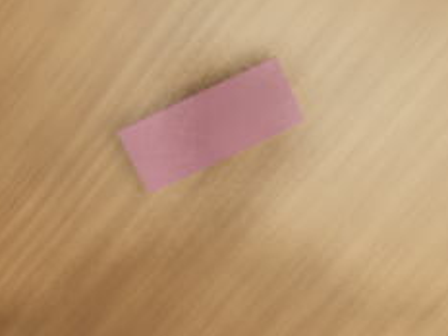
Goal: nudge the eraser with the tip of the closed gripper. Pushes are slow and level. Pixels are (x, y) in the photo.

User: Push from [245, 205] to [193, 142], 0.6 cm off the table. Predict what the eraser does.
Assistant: It slides, and turns clockwise by about 25° (seen from above).

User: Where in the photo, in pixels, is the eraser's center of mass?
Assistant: [211, 124]

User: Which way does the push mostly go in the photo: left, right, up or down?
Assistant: up
